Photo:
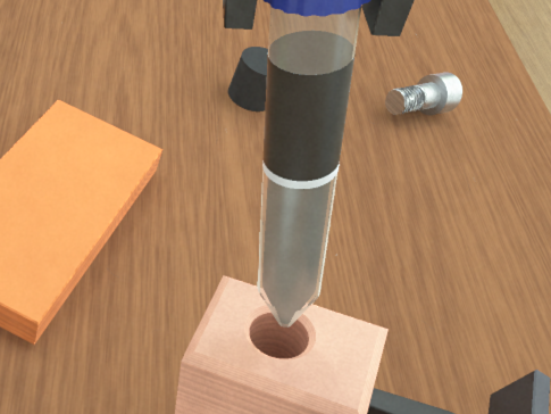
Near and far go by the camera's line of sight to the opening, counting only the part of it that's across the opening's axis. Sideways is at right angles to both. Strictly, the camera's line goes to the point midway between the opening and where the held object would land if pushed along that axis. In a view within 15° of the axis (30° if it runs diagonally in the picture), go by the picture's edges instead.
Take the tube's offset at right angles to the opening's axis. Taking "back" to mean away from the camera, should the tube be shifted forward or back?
back
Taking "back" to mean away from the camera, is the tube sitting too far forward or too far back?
too far forward
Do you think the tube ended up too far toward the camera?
Yes
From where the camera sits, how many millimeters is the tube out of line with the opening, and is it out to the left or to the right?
1 mm, to the right
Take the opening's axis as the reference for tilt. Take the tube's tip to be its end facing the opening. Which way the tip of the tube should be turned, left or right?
It should be turned to the left.
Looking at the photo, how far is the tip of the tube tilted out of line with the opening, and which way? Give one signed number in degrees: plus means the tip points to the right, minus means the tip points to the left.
6°
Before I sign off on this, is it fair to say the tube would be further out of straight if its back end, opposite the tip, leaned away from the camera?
No
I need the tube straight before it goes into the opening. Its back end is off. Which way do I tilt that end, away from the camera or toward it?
Away from the camera.
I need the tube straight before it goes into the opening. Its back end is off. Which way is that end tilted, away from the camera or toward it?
Toward the camera.
